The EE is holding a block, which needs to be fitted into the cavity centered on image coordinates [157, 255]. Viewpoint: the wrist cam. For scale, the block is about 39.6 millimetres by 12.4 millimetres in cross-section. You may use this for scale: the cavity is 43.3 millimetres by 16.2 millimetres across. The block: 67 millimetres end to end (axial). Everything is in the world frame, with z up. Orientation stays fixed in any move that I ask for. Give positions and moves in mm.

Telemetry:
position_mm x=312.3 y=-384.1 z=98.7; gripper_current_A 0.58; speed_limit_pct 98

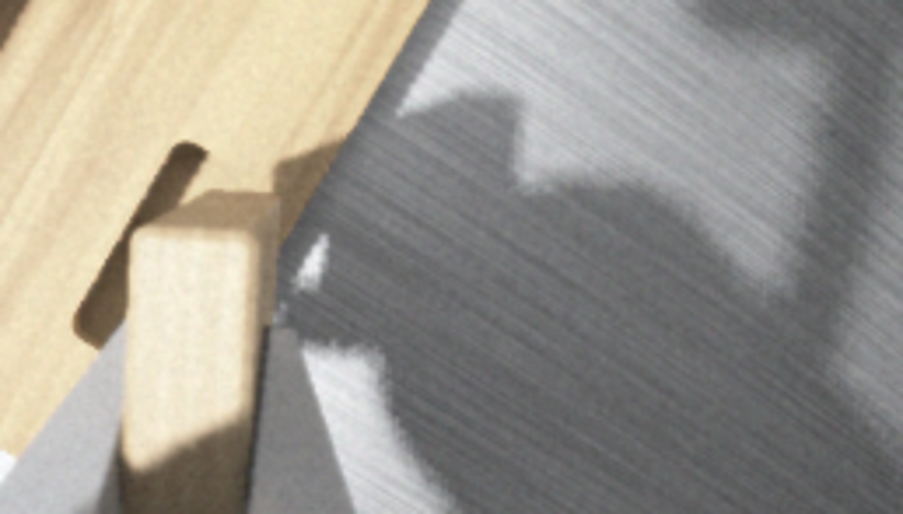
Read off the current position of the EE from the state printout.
x=312.3 y=-384.1 z=98.7

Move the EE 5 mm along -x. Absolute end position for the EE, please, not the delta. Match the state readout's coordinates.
x=307.3 y=-384.1 z=98.7
